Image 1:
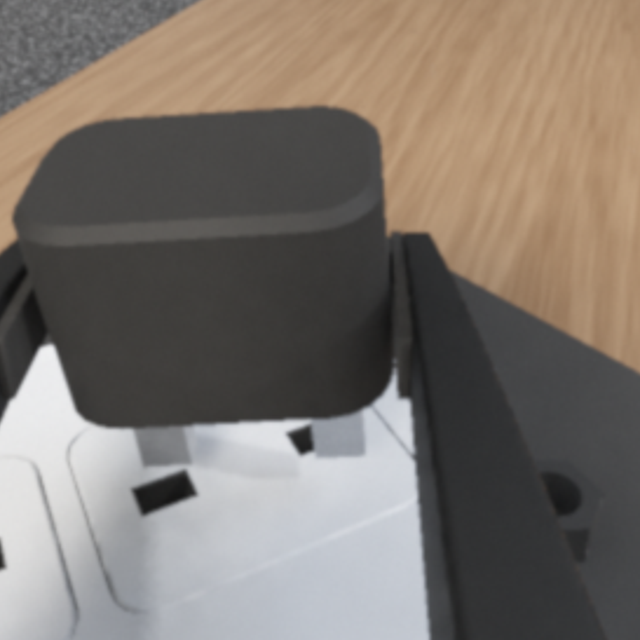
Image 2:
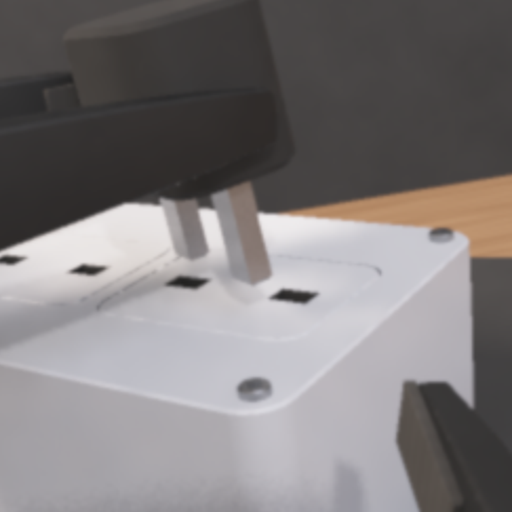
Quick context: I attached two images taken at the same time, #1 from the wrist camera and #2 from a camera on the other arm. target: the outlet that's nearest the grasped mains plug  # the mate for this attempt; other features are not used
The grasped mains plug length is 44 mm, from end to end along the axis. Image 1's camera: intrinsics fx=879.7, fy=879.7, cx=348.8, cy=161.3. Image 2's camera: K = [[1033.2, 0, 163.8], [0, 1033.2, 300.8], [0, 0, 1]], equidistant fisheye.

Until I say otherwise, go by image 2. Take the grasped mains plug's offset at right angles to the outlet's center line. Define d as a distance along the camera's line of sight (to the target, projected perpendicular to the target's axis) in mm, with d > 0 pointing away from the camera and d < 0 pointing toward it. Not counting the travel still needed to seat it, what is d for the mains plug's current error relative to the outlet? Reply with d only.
-3.8
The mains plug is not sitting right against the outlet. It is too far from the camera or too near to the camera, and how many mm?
Too near to the camera, by 3.8 mm.
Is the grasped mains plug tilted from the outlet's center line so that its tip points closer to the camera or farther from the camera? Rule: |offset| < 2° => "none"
none
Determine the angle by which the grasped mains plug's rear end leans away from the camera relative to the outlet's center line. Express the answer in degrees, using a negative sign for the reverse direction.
1.0
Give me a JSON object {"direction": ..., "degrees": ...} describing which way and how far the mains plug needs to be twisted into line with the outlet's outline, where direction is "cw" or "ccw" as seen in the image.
{"direction": "ccw", "degrees": 27.9}
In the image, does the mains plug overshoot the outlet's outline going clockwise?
Yes.
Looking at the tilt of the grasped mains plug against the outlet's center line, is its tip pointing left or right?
Right
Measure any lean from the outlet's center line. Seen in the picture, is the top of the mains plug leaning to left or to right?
left
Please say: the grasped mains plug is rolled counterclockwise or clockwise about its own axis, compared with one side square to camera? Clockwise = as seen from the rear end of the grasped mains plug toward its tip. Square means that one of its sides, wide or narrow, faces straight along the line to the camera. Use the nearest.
Counterclockwise
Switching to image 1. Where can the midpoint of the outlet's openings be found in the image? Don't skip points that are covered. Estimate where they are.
(243, 462)
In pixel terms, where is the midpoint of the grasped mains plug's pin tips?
(255, 451)
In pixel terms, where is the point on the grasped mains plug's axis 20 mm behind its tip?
(234, 335)
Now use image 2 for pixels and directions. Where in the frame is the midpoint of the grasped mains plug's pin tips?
(221, 266)
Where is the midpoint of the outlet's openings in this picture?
(239, 288)
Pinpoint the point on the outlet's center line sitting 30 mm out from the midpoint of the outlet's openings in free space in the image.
(217, 119)
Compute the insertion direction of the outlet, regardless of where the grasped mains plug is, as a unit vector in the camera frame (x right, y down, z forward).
[0.14, 0.92, 0.36]
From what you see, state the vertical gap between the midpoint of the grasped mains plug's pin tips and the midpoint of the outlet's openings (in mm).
5.8
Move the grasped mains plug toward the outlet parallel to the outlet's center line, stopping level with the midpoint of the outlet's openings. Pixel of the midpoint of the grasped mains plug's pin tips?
(225, 298)
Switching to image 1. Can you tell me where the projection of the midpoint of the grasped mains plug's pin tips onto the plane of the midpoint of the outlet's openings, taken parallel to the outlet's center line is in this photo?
(257, 484)
